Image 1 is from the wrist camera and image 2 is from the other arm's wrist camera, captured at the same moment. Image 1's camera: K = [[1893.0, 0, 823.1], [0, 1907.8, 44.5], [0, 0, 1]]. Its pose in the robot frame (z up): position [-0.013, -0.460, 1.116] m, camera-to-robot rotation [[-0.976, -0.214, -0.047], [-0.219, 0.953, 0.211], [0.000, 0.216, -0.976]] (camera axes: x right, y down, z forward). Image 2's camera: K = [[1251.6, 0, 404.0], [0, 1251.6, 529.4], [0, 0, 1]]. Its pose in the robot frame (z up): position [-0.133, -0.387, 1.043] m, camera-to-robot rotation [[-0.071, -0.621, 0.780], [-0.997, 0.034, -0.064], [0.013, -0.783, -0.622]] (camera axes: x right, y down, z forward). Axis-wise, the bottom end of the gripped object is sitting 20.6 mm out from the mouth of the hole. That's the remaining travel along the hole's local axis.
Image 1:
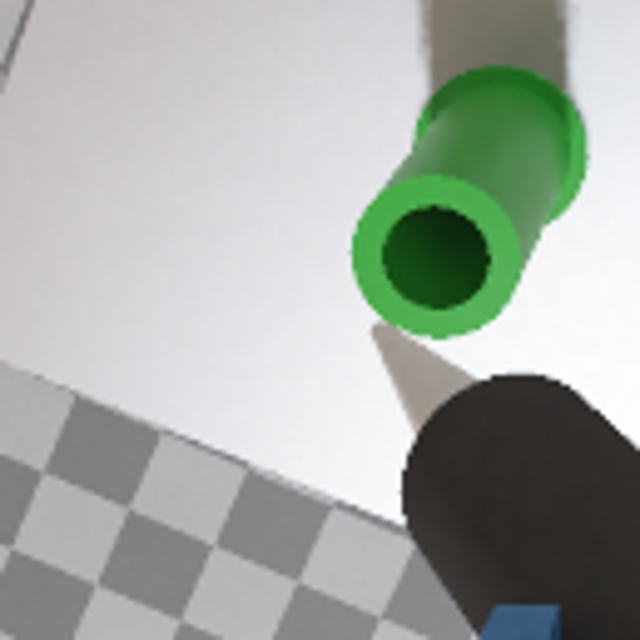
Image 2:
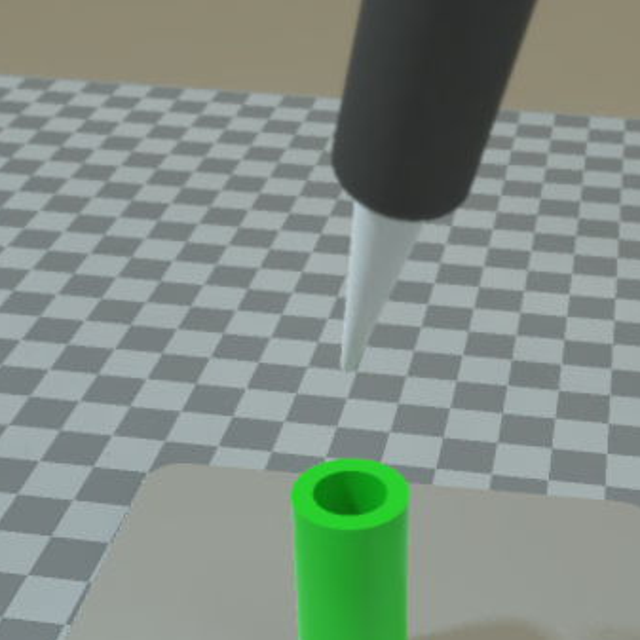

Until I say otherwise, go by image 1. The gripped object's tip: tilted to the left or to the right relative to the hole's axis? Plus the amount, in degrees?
left, 26 deg
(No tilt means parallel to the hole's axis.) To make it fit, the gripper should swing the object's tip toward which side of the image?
Right
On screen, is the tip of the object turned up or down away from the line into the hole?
down
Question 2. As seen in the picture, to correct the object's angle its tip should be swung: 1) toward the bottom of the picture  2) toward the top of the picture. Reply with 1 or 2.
2
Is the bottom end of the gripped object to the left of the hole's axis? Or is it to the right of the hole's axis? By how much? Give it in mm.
left, 0.9 mm
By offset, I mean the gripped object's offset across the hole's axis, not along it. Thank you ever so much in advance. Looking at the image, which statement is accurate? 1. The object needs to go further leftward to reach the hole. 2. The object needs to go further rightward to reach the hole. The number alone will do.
2
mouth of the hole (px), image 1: (436, 258)
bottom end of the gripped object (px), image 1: (380, 331)
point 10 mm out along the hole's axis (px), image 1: (415, 292)
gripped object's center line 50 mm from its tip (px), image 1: (557, 535)
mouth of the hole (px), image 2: (350, 492)
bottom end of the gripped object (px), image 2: (347, 366)
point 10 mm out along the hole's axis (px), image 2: (349, 435)
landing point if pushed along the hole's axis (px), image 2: (349, 489)
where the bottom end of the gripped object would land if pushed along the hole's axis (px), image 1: (427, 256)
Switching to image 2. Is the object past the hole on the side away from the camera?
Yes
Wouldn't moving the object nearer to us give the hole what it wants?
Yes
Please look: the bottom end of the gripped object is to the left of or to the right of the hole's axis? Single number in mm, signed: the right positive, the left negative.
-0.1
